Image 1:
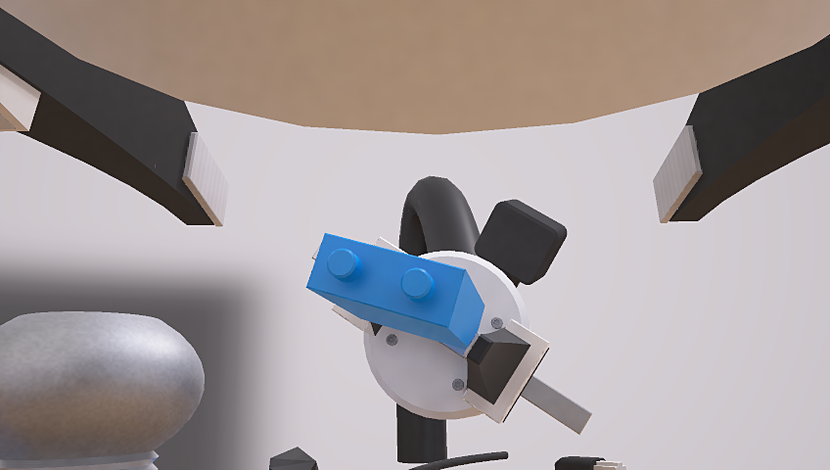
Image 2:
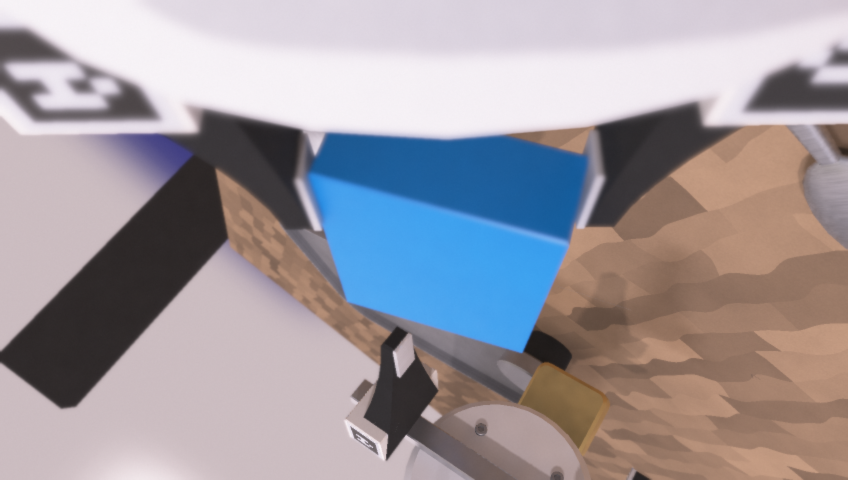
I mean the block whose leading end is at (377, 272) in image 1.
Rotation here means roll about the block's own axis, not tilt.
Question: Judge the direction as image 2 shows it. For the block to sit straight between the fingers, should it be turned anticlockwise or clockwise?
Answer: Anticlockwise
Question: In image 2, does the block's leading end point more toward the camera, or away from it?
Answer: Away
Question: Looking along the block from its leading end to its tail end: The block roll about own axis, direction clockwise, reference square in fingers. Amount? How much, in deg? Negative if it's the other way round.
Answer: -16.7
